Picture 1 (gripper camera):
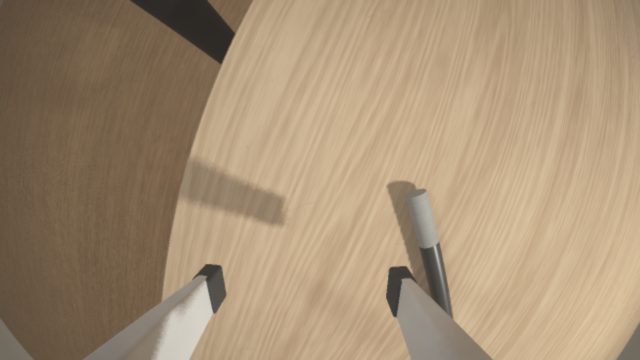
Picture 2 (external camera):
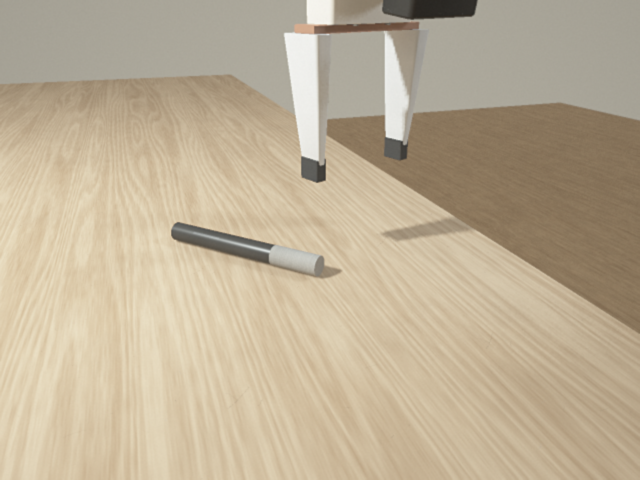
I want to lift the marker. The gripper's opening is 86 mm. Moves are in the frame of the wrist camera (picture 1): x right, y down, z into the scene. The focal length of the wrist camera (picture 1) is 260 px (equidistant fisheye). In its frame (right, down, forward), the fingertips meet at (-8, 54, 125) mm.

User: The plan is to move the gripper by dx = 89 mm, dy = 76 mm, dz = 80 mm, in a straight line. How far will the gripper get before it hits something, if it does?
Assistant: About 94 mm

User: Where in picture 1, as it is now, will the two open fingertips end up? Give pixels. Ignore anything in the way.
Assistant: (362, 325) and (449, 315)
